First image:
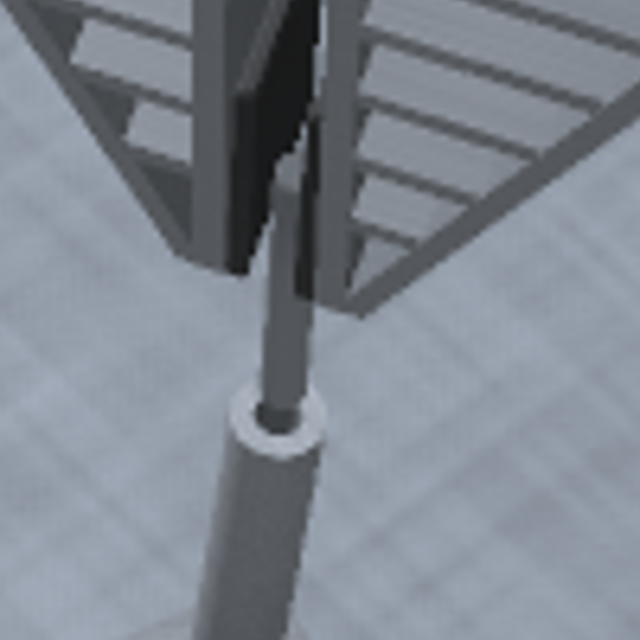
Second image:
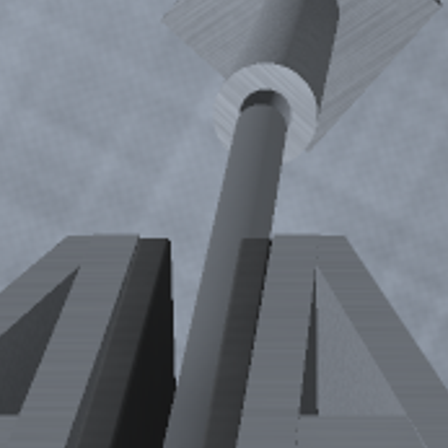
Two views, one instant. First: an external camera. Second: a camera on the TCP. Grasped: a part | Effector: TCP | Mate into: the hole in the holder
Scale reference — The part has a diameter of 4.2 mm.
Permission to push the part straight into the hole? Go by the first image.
Not yet. Swing the part's tail end 2° right and 11° away from the camera, pivoting on its tip. Then push it straight in.
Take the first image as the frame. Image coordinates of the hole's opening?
(278, 415)
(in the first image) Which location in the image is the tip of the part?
(283, 389)
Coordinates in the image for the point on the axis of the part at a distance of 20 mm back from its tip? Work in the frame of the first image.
(289, 303)
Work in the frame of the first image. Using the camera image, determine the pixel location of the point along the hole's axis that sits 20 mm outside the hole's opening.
(300, 292)
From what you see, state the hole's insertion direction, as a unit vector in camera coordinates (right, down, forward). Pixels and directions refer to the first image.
[-0.01, 0.58, 0.81]
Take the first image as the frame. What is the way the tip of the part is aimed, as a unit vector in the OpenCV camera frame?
[0.07, 0.42, 0.90]
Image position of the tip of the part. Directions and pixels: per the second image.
(261, 126)
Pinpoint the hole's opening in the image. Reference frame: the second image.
(265, 115)
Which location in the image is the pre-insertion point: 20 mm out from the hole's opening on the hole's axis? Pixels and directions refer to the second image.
(244, 175)
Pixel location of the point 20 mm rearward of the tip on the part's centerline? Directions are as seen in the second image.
(239, 244)
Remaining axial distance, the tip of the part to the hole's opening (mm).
4 mm
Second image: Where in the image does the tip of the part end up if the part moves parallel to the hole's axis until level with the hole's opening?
(265, 115)
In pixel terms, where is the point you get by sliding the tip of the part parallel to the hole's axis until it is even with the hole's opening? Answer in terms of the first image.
(278, 415)
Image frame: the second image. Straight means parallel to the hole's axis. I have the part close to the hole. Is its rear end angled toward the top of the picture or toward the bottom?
Bottom
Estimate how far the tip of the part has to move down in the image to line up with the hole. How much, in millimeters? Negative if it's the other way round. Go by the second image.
0
